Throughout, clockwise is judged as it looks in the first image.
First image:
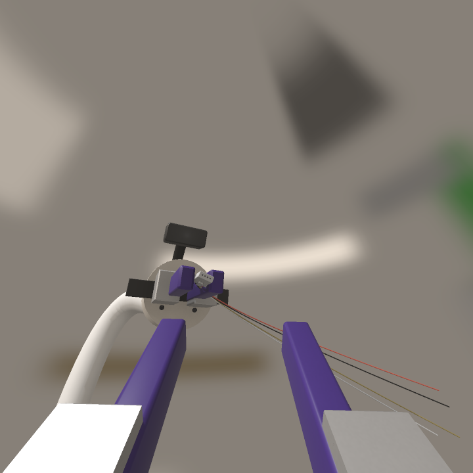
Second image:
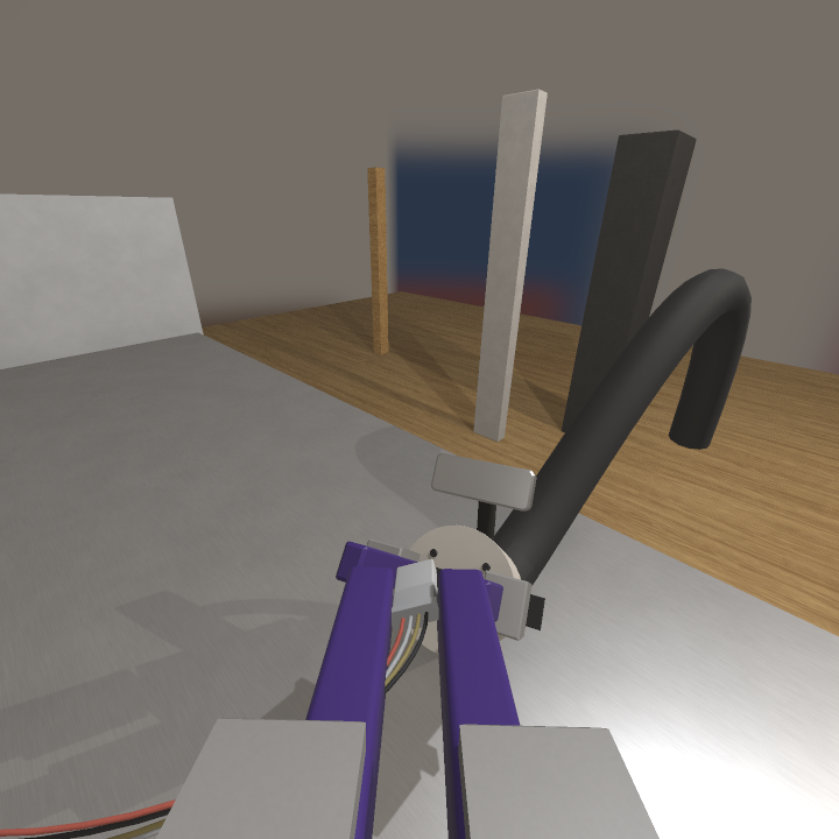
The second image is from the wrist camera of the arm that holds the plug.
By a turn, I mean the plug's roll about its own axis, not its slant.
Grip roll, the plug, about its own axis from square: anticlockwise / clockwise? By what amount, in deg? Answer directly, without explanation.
Clockwise, 18 deg
